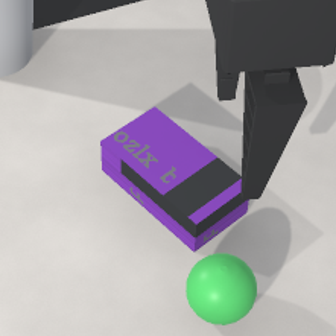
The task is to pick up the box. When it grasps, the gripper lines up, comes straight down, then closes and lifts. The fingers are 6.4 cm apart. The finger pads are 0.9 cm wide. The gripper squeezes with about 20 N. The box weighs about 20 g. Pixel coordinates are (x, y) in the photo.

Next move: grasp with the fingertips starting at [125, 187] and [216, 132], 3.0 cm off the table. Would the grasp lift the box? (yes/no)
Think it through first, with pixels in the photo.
Way in: clear.
Between the pads: nothing. They close 0.5 cm short of it.
Answer: no
